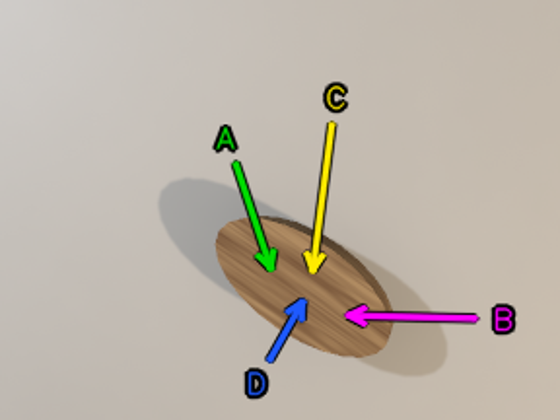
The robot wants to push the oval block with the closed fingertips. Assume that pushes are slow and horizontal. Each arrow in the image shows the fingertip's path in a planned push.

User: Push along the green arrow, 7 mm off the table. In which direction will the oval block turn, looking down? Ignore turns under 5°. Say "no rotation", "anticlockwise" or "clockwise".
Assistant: anticlockwise

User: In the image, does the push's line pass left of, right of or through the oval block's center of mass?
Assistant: Left of it
